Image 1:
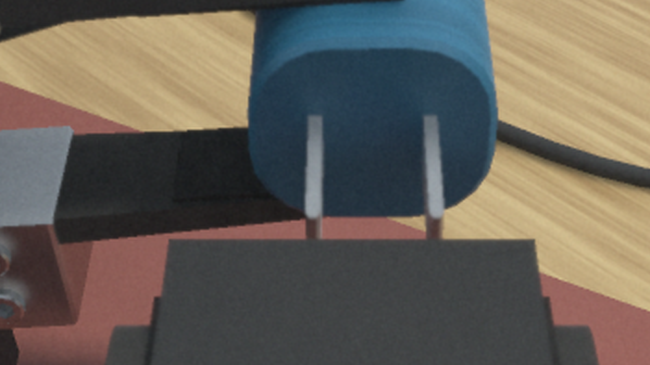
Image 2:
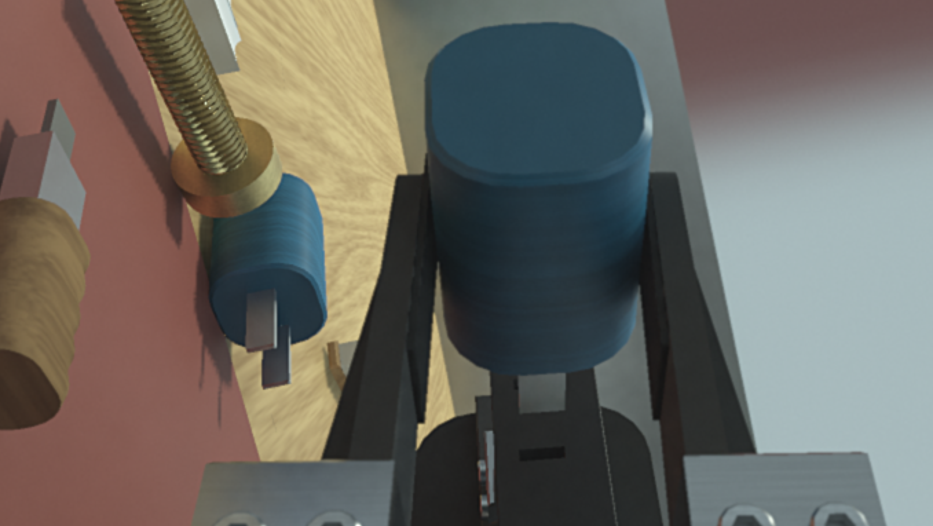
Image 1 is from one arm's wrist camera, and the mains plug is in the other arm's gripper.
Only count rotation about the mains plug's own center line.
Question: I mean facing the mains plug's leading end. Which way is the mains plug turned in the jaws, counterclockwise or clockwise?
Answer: clockwise
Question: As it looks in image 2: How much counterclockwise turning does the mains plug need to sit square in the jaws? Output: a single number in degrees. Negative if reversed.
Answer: -4
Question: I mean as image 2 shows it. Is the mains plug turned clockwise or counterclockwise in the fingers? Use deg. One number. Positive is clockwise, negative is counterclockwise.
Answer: -4
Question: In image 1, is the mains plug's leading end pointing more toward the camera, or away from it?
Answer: toward
